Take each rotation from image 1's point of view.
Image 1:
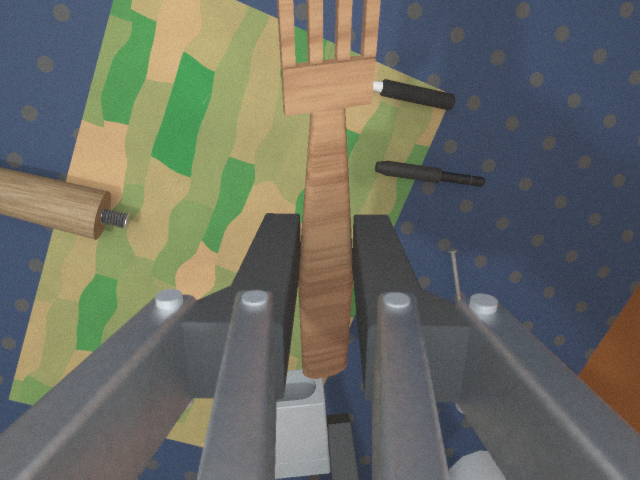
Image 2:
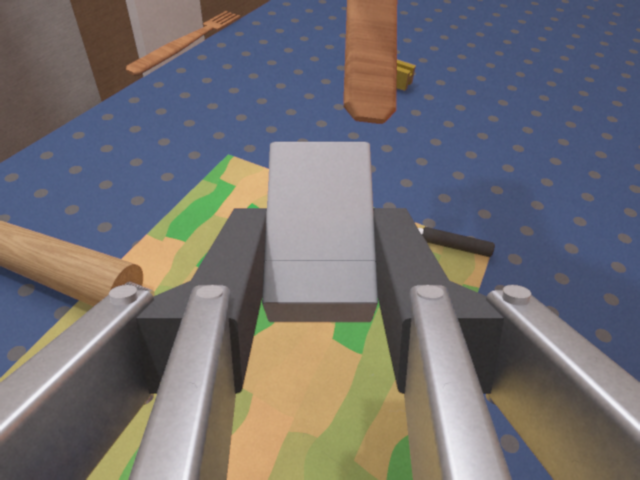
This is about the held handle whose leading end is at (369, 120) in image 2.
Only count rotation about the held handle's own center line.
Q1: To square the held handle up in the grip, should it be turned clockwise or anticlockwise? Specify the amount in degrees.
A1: clockwise, 16 degrees
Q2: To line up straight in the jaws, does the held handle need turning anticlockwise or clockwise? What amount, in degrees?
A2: clockwise, 16 degrees
